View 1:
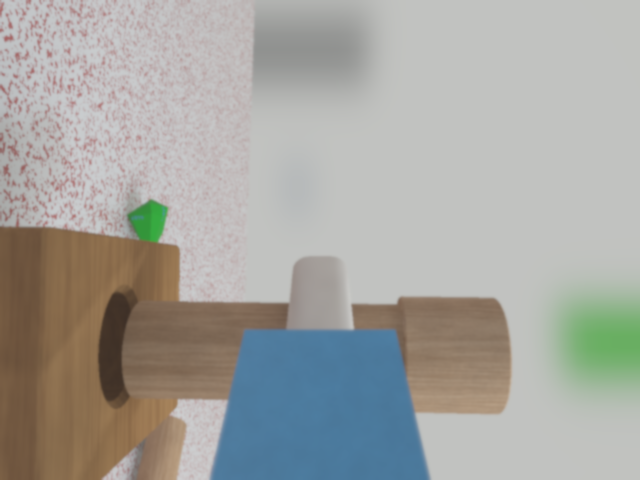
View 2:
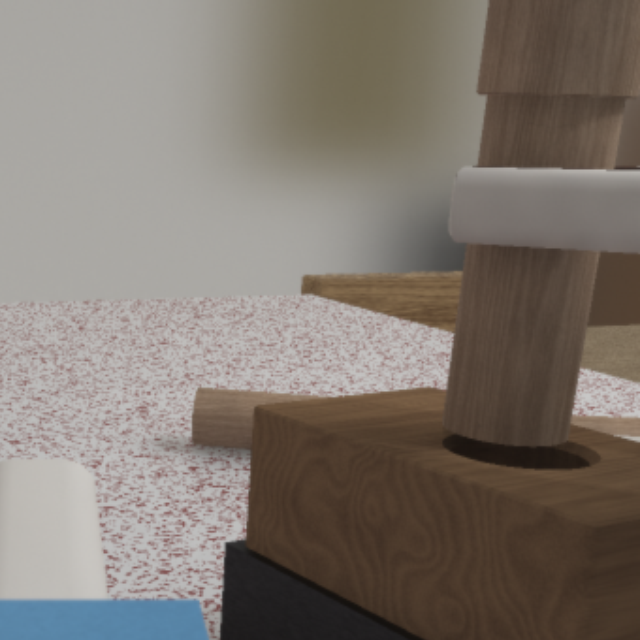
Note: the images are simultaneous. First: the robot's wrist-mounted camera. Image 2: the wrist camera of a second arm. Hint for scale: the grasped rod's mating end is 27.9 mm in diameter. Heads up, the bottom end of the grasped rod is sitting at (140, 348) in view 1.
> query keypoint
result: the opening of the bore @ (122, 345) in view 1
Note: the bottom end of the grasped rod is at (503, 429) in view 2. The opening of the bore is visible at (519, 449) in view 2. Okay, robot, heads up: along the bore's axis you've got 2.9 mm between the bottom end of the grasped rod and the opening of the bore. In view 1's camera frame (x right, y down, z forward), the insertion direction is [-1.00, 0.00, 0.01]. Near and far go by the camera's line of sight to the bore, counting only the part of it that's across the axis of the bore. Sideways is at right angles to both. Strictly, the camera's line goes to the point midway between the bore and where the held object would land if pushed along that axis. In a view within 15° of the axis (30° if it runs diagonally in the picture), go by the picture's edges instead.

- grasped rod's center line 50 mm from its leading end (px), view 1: (311, 351)
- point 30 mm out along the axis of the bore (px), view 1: (229, 345)
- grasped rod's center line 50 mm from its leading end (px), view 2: (537, 214)
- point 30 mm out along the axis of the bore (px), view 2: (535, 320)
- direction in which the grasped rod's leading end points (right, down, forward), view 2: [-0.04, 0.96, 0.29]
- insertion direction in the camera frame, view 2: [-0.01, 0.97, 0.26]
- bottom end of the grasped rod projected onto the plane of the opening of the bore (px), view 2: (502, 441)
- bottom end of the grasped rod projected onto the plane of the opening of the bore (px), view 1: (130, 348)

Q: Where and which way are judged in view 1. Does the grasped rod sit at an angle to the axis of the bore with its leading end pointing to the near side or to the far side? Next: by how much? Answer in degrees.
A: far side, 2°

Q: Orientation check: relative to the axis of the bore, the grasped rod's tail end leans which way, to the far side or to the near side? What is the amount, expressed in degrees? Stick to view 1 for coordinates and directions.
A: near side, 2°

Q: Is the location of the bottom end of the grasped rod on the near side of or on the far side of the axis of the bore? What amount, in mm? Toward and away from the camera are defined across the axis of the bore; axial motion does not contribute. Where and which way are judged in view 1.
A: far side, 7.0 mm

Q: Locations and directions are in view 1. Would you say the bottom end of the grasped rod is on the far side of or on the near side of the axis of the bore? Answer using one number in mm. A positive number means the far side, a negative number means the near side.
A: 7.0

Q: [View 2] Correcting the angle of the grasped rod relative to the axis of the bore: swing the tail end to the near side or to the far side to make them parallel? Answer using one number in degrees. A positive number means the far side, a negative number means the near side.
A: 1

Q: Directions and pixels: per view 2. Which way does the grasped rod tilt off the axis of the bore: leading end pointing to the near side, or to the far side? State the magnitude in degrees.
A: far side, 1°
